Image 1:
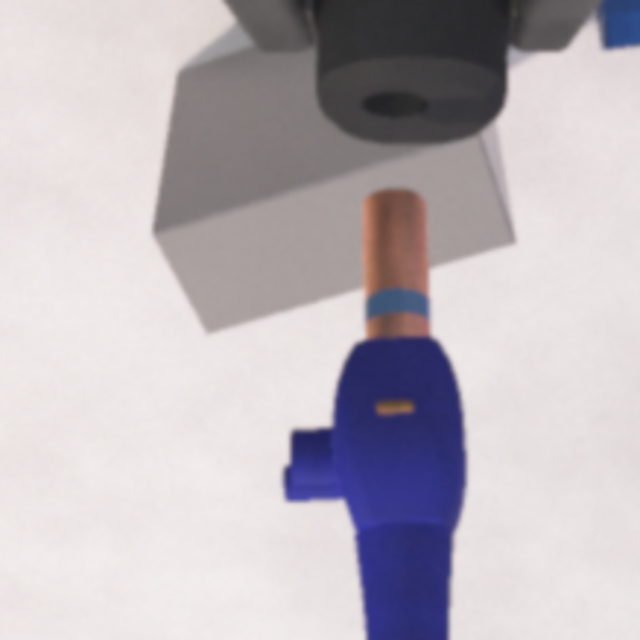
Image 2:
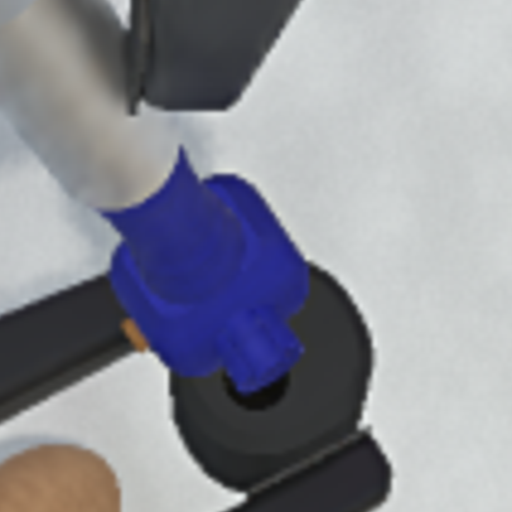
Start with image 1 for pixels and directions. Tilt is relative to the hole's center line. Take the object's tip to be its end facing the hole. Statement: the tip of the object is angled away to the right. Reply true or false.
false
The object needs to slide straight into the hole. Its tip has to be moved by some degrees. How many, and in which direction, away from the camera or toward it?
11 degrees, toward the camera.
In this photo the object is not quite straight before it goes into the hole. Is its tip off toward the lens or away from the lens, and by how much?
Away from the lens, 11°
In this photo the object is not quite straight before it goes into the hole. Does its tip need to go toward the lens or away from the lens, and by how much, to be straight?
Toward the lens, 11°
